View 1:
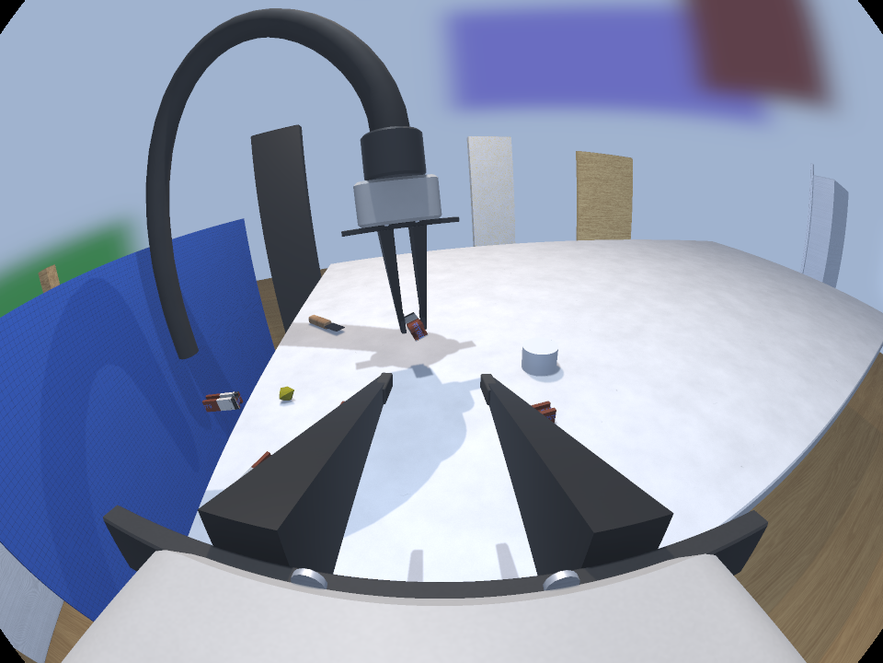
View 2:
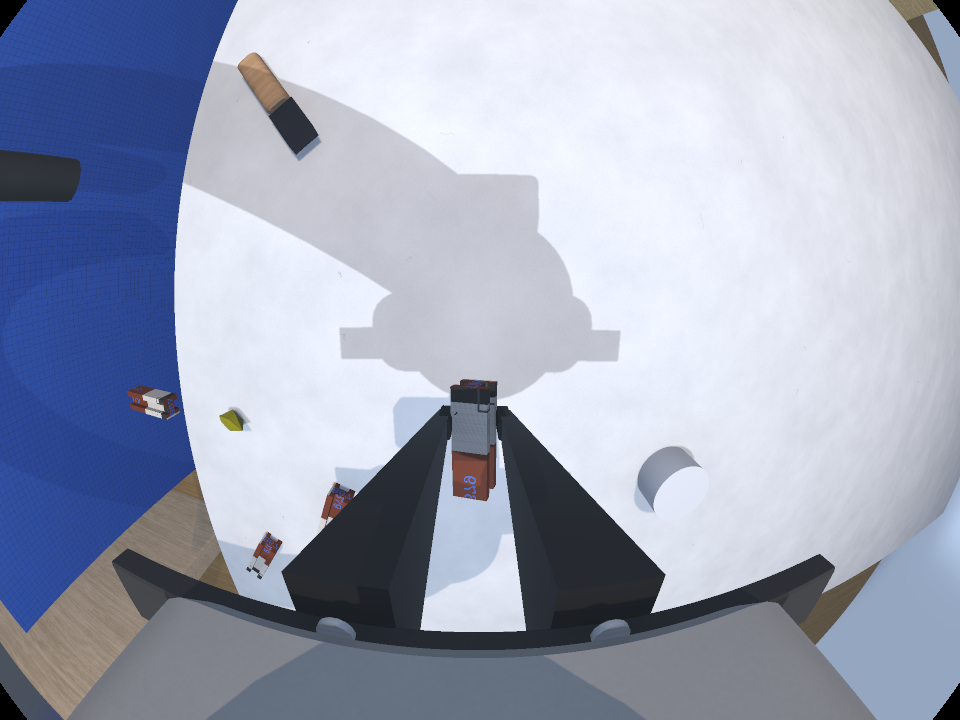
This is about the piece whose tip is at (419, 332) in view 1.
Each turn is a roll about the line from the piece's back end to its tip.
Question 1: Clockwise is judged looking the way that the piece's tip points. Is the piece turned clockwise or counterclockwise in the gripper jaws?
clockwise
